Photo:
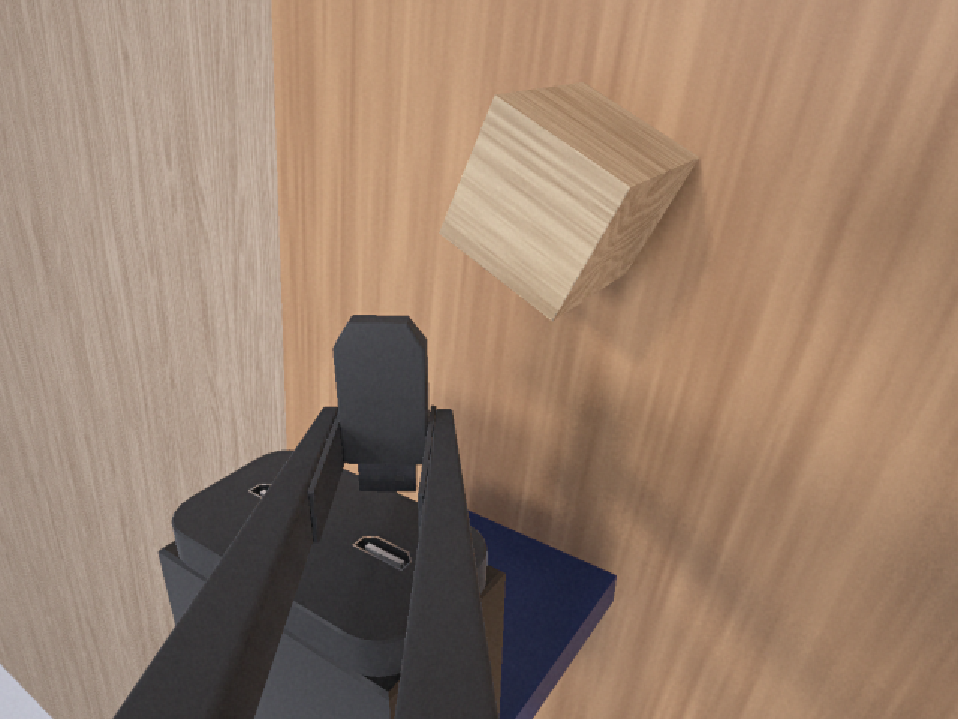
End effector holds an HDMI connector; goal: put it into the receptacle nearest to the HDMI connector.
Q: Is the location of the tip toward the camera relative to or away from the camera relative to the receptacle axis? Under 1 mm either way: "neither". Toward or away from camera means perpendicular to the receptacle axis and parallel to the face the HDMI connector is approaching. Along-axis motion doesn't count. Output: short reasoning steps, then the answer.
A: Tip at (389, 487), receptacle at (384, 550)
Gap along the axis ≈ 10.4 mm
Pushed straight in, it lands at (390, 520)
Its miss has a component of 30.1 px away from the camera
Scale that way ≈ 2.62 px/mm
Offset = 30.1 / 2.62 = 11.5 mm
Final answer: Away
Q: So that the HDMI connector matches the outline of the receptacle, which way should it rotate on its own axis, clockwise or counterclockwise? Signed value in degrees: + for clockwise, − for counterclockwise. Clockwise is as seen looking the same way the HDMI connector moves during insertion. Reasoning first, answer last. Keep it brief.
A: Across its tip, its midline runs from (361, 486) to (417, 487)
Matched to the receptacle, that would run from (368, 477) to (411, 496)
So it's rolled about 33° counterclockwise
Final answer: 33
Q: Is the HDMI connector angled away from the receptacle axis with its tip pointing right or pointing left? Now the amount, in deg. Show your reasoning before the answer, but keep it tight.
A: Tip at (389, 487)
30 mm back along its center line: (382, 379)
If it were straight, that would be at (384, 380)
The difference has a component of 1.3 px left
At about 4.36 px/mm, that's 1.3 / 4.36 = 0.3 mm
Its back end leans asin(0.3 / 30) = 1° that way, so its tip points right
Final answer: Right, 1°
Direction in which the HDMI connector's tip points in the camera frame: [0.00, 0.90, 0.44]
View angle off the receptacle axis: 49°
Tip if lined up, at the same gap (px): (382, 516)
